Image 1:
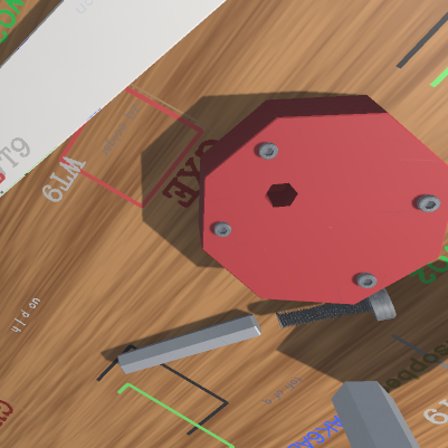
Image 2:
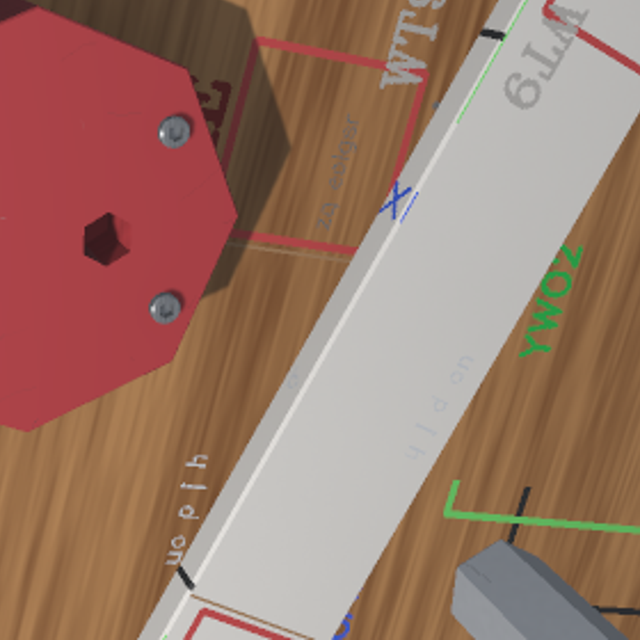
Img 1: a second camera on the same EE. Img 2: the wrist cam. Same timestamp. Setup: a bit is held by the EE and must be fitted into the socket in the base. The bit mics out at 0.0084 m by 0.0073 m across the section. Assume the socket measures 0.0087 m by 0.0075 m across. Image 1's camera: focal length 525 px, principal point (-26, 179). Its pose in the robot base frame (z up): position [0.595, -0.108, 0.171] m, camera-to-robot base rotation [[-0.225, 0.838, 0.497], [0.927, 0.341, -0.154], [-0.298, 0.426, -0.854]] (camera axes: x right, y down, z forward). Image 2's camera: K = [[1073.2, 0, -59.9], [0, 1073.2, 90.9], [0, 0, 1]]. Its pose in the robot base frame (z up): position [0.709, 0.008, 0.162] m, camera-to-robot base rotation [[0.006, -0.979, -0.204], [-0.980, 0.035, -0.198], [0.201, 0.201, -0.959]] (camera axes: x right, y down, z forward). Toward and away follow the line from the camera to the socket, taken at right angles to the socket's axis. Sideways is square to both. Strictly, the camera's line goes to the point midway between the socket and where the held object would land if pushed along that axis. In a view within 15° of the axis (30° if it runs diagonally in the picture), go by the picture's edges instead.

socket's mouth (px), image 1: (280, 195)
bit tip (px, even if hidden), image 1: (360, 396)
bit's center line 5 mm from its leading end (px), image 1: (372, 421)
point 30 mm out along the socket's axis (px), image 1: (306, 251)
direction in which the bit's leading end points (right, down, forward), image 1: [0.27, -0.41, 0.87]
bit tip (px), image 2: (490, 580)
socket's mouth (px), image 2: (107, 239)
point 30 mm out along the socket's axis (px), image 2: (192, 320)
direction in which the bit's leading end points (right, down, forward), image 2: [-0.18, -0.23, 0.96]
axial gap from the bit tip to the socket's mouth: 78.4 mm
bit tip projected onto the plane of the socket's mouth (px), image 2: (131, 250)
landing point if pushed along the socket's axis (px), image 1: (270, 185)

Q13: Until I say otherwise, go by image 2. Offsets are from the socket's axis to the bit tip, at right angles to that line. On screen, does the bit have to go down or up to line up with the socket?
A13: Up

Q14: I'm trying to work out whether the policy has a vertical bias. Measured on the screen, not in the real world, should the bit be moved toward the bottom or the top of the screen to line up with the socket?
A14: Top
